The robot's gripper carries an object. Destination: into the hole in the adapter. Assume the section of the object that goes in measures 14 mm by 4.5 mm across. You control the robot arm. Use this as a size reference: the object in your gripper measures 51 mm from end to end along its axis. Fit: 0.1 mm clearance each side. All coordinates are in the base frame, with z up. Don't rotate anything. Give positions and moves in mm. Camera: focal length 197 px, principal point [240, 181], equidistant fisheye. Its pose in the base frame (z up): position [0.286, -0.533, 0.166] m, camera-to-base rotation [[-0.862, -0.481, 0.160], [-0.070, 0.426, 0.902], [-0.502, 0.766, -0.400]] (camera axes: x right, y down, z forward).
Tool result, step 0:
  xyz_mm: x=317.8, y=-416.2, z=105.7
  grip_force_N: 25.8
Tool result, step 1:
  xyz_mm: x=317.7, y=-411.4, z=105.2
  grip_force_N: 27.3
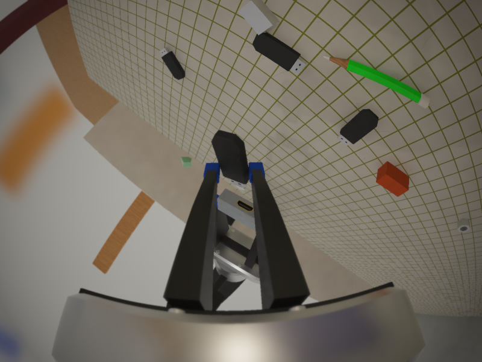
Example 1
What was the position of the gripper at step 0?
x=317.8, y=-416.2, z=105.7
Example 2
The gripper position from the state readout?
x=317.7, y=-411.4, z=105.2
